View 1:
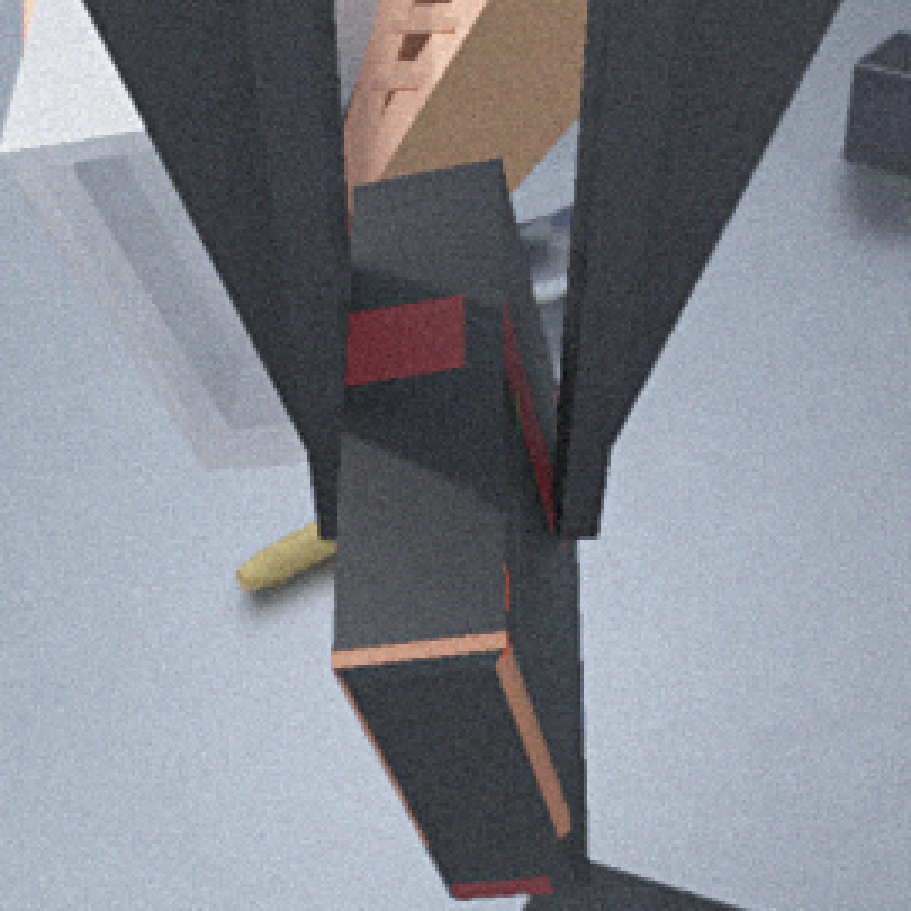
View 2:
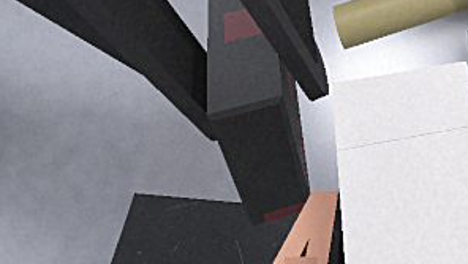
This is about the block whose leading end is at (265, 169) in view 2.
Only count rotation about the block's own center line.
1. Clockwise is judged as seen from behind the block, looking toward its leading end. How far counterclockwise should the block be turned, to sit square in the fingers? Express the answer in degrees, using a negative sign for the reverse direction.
-12

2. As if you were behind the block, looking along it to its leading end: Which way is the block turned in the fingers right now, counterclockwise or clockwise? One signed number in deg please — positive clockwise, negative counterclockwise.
-12

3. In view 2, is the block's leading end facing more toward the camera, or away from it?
Toward
